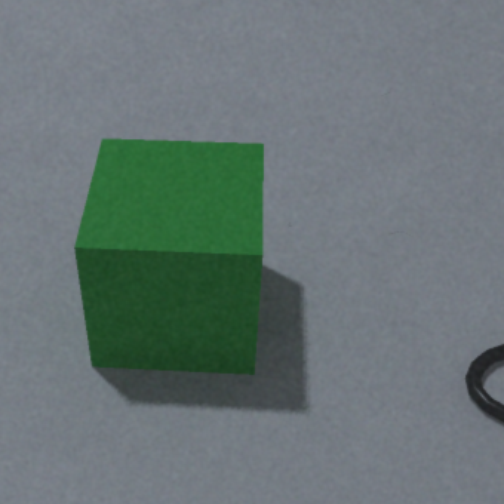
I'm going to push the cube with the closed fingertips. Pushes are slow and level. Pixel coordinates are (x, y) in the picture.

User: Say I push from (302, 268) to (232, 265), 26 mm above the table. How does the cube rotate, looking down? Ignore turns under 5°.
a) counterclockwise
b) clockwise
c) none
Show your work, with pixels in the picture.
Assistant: In the picture, it goes mostly left.
The center of mass is at (177, 255). Projected to the push's height, it's at (177, 263).
The push's line passes through the center of mass.
Pushing left, through the center of mass, slides it with almost no turn.
Answer: c
